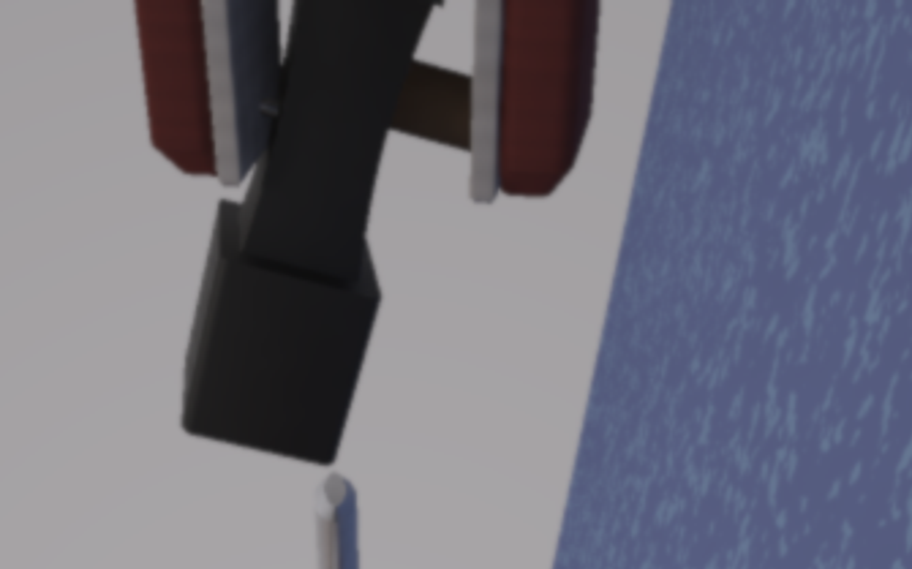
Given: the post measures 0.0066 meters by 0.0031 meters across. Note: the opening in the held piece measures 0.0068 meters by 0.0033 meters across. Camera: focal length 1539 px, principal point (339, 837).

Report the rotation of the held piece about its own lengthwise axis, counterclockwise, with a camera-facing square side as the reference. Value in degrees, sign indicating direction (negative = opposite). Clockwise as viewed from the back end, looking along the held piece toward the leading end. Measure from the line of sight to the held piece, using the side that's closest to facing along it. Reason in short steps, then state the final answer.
Across its leading end, its midline runs from (182, 394) to (328, 429)
Square to the camera, that would run from (182, 391) to (328, 432)
So it's rolled about 6° counterclockwise
Final answer: 6

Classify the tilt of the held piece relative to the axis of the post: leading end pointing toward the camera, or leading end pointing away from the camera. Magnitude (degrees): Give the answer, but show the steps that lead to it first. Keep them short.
If it were straight, the held piece would be seen about 64° from end-on
It's seen about 70° from end-on
Its back end leans 70 - 64 = 6° away from the camera, so its leading end points toward the camera
Final answer: toward, 6 degrees

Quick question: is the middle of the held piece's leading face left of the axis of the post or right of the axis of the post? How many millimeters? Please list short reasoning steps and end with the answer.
Leading end at (256, 412), post at (334, 488)
Gap along the axis ≈ 6.7 mm
Pushed straight on, it lands at (263, 501)
Its miss has a component of 72.3 px left
Scale that way ≈ 14.23 px/mm
Offset = 72.3 / 14.23 = 5.1 mm
Final answer: left, 5.1 mm

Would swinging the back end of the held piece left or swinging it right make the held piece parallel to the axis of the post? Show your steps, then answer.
Leading end at (256, 412)
20 mm back along its center line: (334, 98)
If it were straight, that would be at (231, 94)
The difference has a component of 102.6 px right
At about 16.94 px/mm, that's 102.6 / 16.94 = 6.1 mm
Its back end leans asin(6.1 / 20) = 18° that way, so its leading end points left
Final answer: left

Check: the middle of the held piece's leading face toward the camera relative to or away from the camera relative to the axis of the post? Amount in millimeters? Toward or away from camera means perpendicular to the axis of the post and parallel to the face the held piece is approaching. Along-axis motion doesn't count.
toward, 1.2 mm

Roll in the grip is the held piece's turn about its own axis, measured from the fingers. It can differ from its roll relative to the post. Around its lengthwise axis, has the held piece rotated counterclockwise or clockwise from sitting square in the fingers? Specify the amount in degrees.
counterclockwise, 18 degrees

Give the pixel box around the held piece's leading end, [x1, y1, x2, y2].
[179, 359, 334, 470]

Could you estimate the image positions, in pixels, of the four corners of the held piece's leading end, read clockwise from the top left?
(184, 359), (323, 393), (334, 470), (179, 434)

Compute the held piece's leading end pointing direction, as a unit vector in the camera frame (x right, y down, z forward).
[-0.26, 0.78, 0.56]

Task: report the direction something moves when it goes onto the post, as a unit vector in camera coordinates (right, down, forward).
[0.04, 0.74, 0.67]
